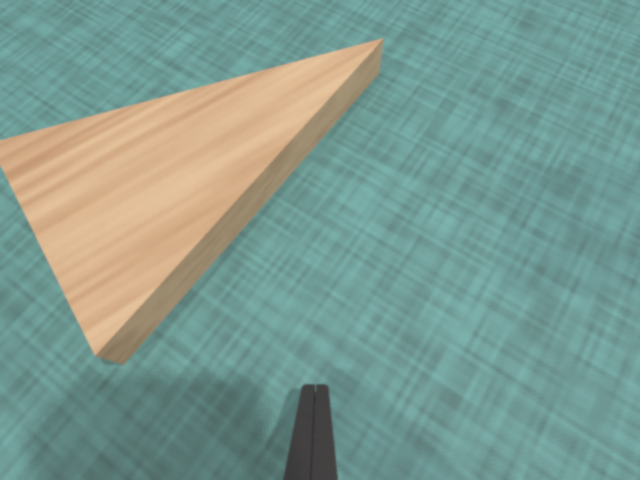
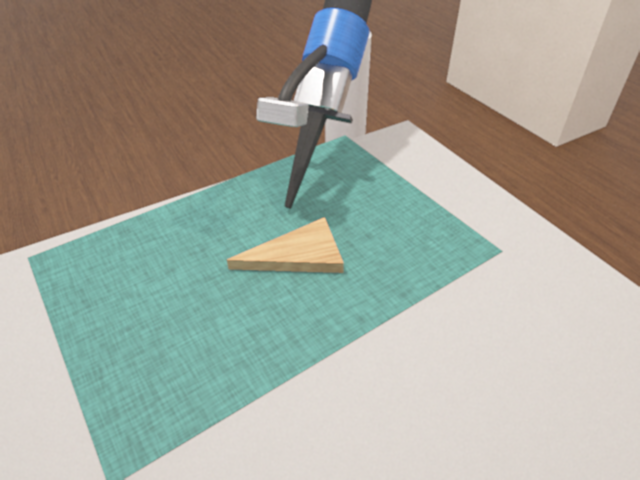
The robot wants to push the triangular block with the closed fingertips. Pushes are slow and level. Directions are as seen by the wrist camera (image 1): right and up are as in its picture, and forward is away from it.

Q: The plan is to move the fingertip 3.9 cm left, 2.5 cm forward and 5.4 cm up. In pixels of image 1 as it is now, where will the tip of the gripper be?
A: (187, 186)

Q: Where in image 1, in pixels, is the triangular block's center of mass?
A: (177, 175)

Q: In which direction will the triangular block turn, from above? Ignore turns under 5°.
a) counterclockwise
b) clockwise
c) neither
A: c
